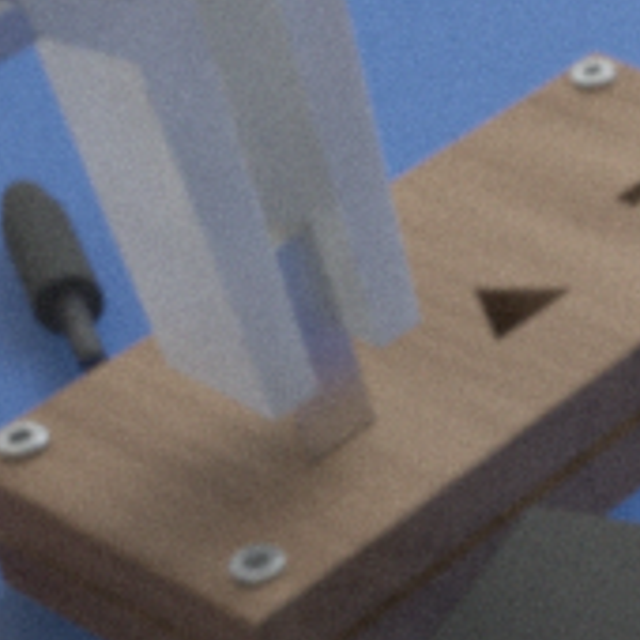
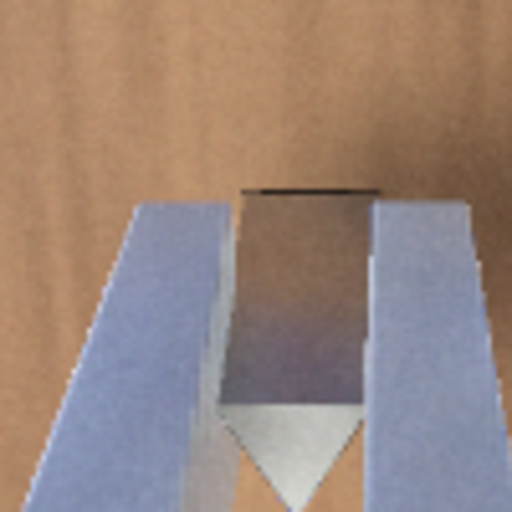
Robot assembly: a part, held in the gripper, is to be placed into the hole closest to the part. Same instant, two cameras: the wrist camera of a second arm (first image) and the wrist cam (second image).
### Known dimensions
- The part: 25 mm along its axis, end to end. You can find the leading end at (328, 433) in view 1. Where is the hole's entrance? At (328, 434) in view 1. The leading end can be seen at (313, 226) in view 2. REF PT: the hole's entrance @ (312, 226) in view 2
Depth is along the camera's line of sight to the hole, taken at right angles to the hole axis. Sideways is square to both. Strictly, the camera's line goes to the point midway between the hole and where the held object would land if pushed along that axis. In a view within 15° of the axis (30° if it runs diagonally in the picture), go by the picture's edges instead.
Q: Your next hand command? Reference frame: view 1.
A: It's lined up and straight, so guide it straight in.
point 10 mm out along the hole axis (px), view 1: (304, 359)
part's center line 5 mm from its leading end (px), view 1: (315, 396)
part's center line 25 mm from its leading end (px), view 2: (294, 440)
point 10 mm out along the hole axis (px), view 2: (305, 302)
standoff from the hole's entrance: 0.2 mm
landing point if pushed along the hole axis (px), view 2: (313, 225)
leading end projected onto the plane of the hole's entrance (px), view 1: (328, 434)
